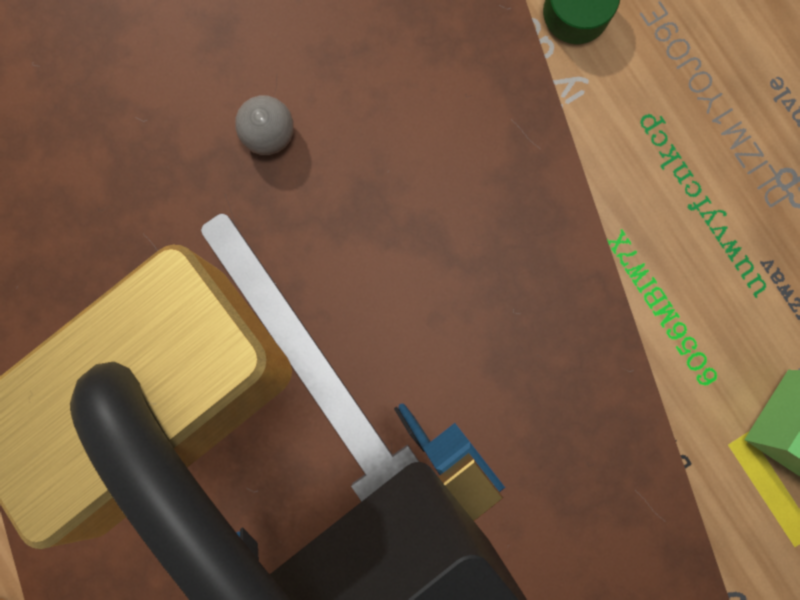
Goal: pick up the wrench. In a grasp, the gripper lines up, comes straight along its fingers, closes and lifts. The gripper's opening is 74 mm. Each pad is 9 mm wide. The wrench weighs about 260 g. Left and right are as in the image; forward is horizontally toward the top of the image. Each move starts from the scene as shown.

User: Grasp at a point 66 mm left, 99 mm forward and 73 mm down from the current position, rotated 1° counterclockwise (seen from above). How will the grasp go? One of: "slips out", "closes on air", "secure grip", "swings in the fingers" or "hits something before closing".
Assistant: closes on air

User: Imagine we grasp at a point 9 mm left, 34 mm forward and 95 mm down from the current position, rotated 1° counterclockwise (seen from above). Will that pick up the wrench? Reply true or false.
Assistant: true

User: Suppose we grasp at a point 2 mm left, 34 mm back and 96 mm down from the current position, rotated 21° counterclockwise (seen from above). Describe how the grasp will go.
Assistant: A finger hits the wrench on the way in.

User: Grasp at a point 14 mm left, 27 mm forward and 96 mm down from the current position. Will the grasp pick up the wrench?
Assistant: Yes.

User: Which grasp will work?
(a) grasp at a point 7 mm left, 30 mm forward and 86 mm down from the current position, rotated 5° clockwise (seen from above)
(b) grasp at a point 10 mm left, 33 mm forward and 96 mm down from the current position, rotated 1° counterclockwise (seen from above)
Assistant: (b)

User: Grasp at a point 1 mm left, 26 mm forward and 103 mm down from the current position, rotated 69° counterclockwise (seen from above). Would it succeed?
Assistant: No.

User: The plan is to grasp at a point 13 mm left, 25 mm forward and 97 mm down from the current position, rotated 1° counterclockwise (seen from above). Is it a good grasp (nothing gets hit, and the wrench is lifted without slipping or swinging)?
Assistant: Yes.
